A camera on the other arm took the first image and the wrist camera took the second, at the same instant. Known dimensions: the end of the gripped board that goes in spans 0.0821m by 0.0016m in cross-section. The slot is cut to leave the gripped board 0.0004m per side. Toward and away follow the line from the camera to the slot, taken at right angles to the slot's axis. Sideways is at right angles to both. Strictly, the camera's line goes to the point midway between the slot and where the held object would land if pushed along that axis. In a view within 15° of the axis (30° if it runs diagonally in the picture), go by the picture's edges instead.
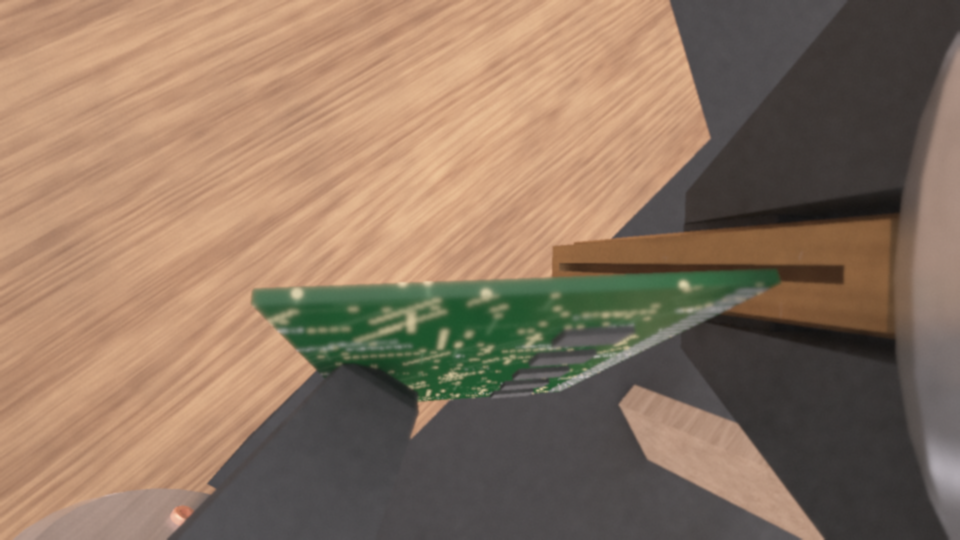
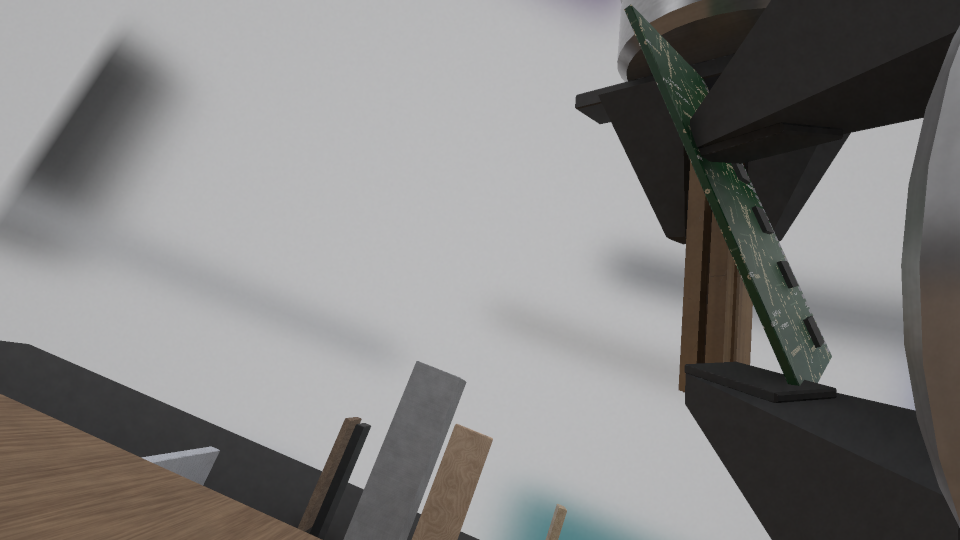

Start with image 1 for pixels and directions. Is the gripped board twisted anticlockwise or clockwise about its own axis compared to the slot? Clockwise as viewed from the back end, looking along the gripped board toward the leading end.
anticlockwise

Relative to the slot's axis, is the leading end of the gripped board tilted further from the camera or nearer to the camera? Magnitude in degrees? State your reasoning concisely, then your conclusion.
If it were straight, the gripped board would be seen about 59° from end-on
It's seen about 65° from end-on
Its back end leans 65 - 59 = 6° further from the camera, so its leading end points nearer to the camera
Answer: 6° nearer

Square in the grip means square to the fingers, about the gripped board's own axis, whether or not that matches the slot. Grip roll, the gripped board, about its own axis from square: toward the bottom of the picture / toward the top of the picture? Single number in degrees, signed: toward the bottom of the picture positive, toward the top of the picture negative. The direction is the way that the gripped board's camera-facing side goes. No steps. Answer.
-23

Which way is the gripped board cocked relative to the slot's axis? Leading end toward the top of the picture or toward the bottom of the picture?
up

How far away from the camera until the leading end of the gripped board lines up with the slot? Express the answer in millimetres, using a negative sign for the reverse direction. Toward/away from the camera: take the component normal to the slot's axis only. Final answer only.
5.3

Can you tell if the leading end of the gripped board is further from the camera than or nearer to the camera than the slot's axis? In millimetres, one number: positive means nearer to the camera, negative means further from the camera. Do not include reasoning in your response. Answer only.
5.3
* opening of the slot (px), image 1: [642, 269]
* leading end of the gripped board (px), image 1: [623, 355]
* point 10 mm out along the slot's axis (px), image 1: [597, 268]
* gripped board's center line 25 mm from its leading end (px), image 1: [489, 364]
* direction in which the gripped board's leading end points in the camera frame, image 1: [0.99, -0.03, 0.16]
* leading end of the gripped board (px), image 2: [760, 209]
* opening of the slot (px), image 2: [706, 239]
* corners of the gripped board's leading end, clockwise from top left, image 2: [700, 88], [706, 85], [828, 349], [821, 350]
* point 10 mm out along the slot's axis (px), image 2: [695, 235]
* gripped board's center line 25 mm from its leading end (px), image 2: [739, 199]
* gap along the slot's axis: 7.9 mm
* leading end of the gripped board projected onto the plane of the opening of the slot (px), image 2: [767, 214]
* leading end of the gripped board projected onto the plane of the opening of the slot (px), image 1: [661, 354]

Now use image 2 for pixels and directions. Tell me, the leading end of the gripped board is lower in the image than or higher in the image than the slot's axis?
higher

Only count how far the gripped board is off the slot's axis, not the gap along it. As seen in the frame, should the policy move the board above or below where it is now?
Below
